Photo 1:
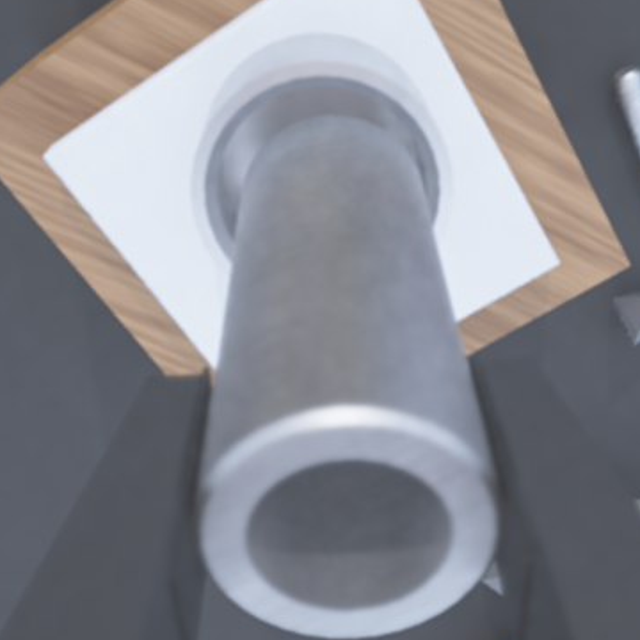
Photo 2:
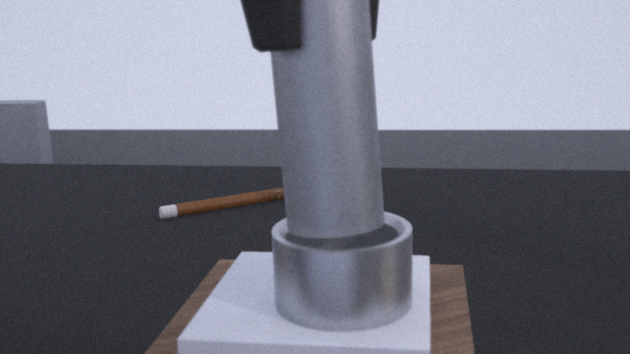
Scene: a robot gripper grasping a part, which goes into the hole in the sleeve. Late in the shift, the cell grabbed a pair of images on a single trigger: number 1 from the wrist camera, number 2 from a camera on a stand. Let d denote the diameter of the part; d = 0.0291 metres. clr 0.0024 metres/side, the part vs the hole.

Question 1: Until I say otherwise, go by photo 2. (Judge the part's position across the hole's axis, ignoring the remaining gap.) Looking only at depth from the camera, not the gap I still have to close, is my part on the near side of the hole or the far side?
It's on the near side.
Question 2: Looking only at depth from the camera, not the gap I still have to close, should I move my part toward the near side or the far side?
Toward the far side.
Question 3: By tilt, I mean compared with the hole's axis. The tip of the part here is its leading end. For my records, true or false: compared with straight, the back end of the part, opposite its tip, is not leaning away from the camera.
False
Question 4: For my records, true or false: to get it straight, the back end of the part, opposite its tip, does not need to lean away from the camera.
True
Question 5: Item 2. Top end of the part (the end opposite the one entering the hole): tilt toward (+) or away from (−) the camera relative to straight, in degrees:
-4°
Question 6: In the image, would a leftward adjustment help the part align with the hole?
No
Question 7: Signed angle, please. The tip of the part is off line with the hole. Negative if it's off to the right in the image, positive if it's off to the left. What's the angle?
-3°
